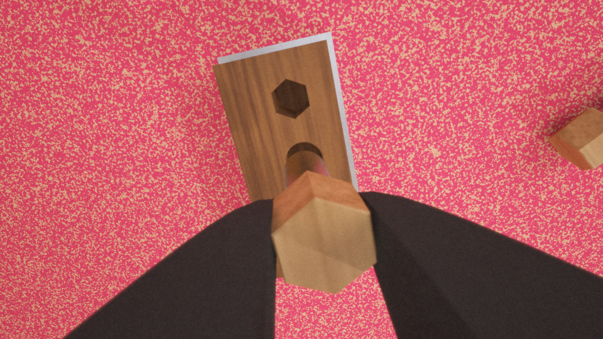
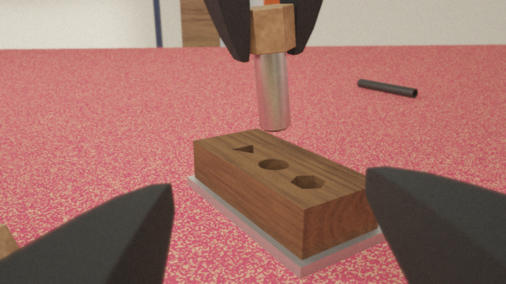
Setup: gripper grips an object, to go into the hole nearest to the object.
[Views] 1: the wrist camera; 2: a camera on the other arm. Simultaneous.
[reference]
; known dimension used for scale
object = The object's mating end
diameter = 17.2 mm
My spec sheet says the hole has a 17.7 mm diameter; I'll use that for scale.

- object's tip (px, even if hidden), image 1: [304, 169]
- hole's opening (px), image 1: [304, 160]
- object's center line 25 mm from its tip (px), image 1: [310, 191]
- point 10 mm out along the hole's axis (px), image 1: [303, 166]
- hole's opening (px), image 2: [274, 163]
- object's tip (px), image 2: [275, 127]
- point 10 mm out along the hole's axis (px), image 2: [274, 147]
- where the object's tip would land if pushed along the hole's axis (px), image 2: [274, 165]
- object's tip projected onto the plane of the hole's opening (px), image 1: [305, 154]
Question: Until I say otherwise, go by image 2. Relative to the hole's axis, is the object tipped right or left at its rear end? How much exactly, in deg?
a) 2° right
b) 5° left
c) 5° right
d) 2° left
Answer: b
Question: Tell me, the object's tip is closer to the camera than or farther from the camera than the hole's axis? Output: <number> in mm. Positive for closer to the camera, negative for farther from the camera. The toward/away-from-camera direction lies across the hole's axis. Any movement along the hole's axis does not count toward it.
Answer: +3
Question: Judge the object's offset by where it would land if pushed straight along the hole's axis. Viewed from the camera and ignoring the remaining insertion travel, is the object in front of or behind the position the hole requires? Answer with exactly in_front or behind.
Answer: in_front
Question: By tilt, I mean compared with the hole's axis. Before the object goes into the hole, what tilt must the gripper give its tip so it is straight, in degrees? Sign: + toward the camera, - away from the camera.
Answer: +3°
